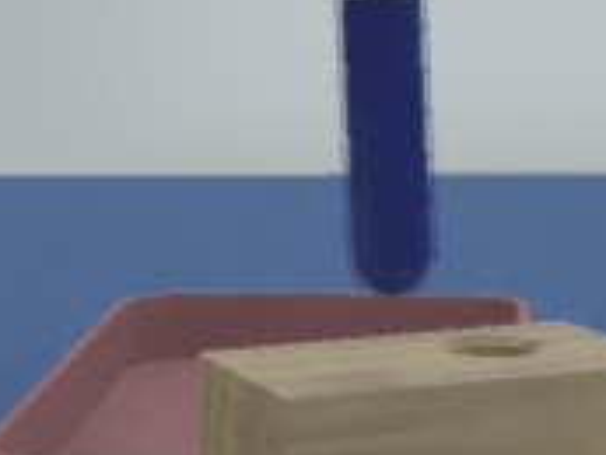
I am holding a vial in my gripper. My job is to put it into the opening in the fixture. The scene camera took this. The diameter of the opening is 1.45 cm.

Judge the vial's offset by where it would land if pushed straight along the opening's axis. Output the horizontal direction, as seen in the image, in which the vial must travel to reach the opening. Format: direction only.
right

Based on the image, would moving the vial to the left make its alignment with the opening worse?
Yes

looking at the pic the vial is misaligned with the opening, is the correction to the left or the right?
to the right

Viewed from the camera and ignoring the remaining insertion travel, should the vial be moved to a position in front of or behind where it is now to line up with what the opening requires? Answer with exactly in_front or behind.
behind

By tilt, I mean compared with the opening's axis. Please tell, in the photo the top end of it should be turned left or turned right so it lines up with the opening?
right
